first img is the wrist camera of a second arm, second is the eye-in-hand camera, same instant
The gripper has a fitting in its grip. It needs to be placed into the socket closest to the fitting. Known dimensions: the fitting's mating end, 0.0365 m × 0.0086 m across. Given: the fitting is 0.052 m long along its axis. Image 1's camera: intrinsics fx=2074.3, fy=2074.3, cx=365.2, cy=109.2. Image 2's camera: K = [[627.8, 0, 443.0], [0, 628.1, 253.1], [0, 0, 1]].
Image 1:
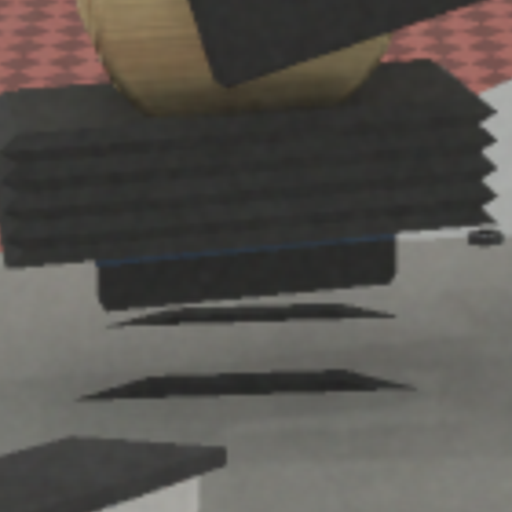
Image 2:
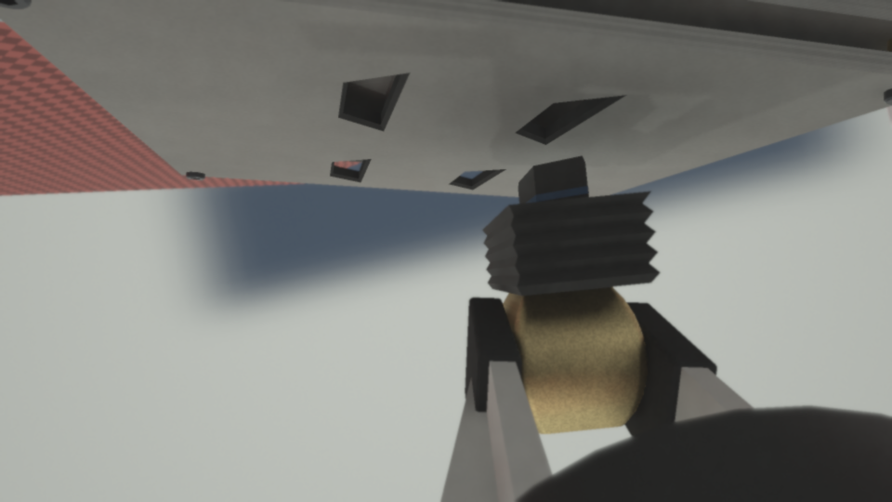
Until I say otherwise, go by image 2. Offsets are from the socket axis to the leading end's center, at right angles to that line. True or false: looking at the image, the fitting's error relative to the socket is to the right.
False
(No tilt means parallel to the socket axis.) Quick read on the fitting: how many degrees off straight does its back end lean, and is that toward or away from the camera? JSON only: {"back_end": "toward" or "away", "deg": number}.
{"back_end": "away", "deg": 3}
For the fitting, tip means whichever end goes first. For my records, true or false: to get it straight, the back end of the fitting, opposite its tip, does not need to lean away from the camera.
True
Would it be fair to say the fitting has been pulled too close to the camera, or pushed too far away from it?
pulled
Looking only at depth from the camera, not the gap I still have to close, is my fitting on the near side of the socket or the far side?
It's on the near side.
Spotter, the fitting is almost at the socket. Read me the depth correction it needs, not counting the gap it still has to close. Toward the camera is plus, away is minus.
-1.1 mm
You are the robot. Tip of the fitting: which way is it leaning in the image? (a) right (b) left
b
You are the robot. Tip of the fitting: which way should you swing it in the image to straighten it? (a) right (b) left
a
